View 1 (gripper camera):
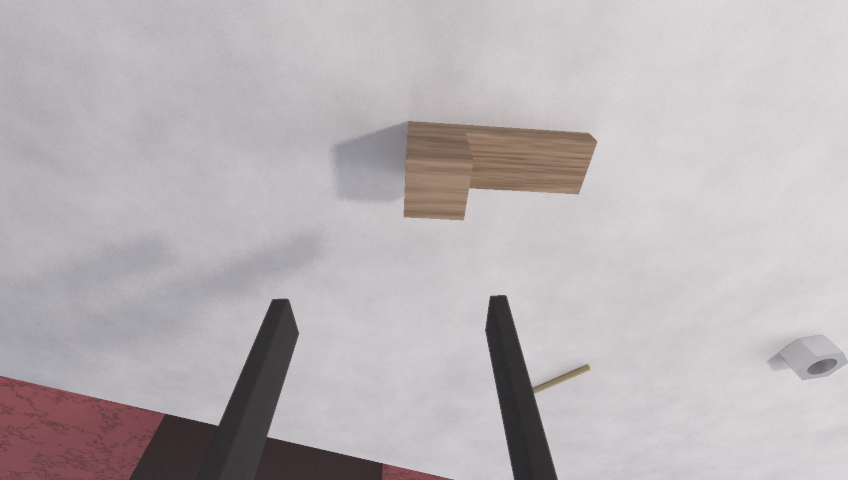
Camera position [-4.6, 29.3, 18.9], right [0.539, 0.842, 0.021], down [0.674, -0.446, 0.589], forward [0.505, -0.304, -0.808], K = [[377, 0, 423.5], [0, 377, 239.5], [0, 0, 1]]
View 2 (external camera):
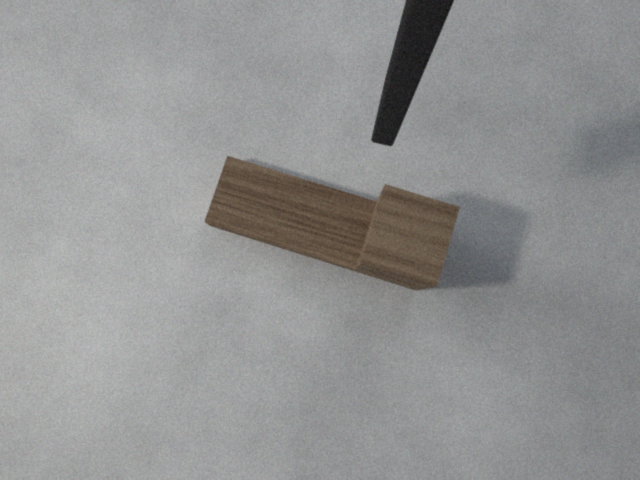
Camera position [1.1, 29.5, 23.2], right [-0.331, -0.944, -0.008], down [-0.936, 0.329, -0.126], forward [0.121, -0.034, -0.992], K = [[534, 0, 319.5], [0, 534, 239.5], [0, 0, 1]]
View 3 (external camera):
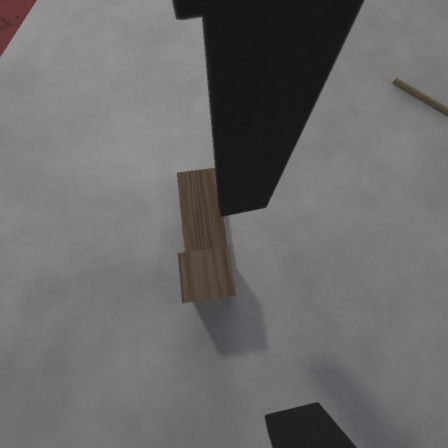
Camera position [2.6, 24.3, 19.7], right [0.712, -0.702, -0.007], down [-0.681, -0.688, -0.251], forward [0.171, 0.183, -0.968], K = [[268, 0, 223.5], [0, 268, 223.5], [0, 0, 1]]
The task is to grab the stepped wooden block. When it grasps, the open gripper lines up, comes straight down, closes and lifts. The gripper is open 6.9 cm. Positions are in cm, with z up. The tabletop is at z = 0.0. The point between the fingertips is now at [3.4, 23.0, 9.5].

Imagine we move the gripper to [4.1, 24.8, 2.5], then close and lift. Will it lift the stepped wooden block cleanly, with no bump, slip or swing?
Yes.

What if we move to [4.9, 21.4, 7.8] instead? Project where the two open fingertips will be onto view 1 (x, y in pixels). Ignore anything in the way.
[301, 320] and [462, 318]

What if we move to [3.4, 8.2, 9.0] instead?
[73, 425] and [215, 422]

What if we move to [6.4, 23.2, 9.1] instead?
[352, 348] and [520, 345]

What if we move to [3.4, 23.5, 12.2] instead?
[283, 377] and [514, 373]

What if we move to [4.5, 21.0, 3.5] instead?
[311, 256] and [444, 254]

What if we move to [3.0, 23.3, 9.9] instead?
[291, 315] and [492, 311]

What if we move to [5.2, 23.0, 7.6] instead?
[337, 307] and [499, 304]

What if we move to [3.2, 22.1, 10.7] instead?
[260, 350] and [465, 347]
